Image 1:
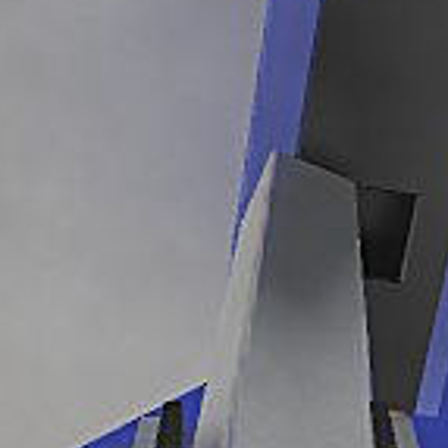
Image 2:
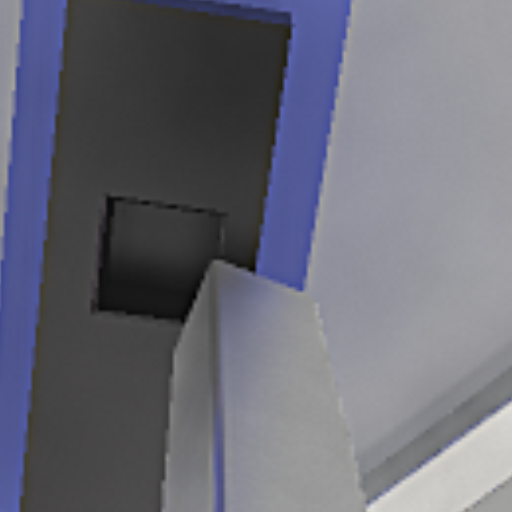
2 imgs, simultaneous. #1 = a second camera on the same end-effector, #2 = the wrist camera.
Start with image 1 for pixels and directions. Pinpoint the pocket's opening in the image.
(364, 233)
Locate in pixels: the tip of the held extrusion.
(297, 205)
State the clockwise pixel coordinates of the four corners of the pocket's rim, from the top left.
(327, 184), (417, 197), (400, 280), (312, 268)
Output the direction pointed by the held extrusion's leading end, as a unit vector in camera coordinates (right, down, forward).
[0.04, -0.38, 0.92]
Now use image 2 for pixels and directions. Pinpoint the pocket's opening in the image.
(157, 264)
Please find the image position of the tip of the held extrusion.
(244, 328)
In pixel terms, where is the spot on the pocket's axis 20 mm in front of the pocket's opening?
(148, 296)
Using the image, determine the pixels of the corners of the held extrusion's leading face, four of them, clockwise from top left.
(212, 257), (318, 298), (274, 397), (171, 358)
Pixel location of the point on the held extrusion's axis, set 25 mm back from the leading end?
(247, 374)
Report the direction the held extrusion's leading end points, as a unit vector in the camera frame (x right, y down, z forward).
[-0.04, -0.36, 0.93]
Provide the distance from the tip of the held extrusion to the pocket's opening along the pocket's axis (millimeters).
9 mm
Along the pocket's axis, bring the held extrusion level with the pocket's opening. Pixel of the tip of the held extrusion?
(245, 314)
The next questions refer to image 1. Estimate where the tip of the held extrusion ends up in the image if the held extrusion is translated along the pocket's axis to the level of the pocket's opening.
(296, 194)
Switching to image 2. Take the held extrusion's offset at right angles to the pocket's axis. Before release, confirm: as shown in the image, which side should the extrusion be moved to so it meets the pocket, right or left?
Left
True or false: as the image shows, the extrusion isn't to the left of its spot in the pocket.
True
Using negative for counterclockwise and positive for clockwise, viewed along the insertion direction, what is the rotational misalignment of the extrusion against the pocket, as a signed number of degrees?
+14.0°
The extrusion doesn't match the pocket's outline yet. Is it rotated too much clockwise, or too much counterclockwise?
It's rotated too much clockwise.
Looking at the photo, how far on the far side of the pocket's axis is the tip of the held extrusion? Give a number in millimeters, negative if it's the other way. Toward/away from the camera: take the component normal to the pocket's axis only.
7
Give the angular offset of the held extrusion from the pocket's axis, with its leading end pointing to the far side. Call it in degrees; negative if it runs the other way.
1.0
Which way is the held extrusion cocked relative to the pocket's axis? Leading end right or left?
Left
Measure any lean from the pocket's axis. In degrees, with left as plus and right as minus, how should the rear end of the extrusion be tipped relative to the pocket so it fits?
+2.2°
